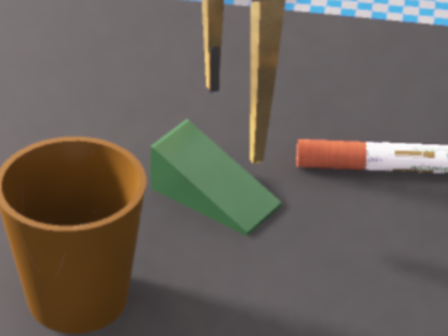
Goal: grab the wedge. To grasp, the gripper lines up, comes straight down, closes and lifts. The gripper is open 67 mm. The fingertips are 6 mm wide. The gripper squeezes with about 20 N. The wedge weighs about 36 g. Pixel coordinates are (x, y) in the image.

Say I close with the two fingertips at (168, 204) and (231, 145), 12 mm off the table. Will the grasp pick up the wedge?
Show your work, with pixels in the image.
Way in: clear.
The fingers overlap it by 12 mm from their tips.
Width at the pads: 33 mm
Once gripped, the pads press on it about 5° from head-on.
Weight: about 36 g
Center of mass: (202, 176), 2 mm horizontally from the middle of where it's gripped
The pads can hold that.
Answer: Yes
